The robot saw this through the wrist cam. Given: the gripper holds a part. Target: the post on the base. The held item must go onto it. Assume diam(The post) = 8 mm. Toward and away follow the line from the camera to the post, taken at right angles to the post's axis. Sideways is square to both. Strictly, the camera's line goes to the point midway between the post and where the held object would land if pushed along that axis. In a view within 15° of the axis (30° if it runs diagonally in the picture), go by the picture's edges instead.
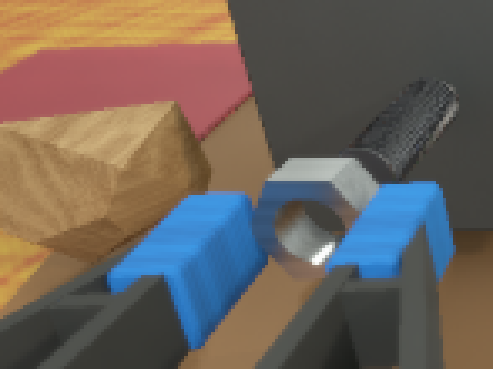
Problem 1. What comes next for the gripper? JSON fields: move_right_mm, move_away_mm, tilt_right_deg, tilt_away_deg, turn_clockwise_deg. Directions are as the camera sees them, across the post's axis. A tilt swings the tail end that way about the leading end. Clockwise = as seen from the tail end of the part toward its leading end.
{"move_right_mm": 0.0, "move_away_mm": 0.0, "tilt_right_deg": 0, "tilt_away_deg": 0, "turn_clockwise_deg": 0}

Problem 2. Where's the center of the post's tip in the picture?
(364, 175)

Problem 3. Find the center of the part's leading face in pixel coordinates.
(336, 204)

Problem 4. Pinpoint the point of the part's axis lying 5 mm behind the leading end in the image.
(318, 224)

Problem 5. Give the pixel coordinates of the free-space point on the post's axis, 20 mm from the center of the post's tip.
(291, 252)

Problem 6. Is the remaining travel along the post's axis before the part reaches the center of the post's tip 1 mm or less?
no

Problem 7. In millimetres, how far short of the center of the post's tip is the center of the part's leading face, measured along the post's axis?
8 mm

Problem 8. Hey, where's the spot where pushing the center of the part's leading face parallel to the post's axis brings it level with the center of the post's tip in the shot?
(364, 175)
